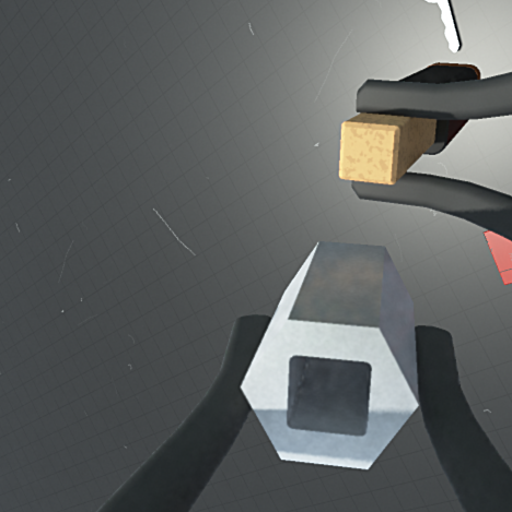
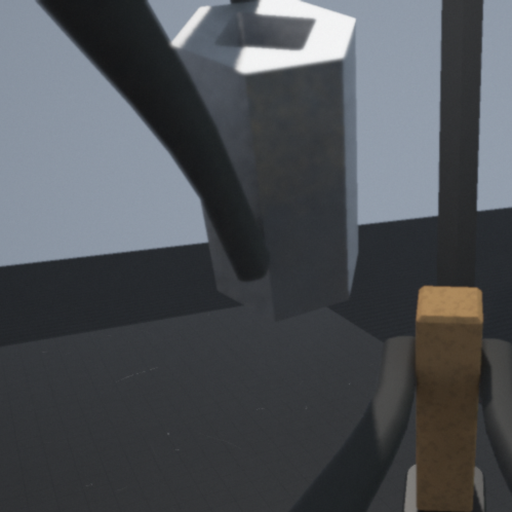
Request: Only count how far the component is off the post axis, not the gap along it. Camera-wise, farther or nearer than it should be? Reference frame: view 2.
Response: Farther

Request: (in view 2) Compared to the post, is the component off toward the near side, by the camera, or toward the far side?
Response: Toward the far side, 5 mm.

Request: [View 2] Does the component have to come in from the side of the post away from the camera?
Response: Yes

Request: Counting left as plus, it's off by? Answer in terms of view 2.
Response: 31 mm

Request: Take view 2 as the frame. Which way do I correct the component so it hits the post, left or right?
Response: right

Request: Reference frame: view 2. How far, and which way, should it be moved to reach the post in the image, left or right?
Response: 31 mm right

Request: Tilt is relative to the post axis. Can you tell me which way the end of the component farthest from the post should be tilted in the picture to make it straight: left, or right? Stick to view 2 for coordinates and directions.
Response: Left

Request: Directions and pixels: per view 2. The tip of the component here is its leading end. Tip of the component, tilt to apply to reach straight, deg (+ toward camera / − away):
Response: 12°
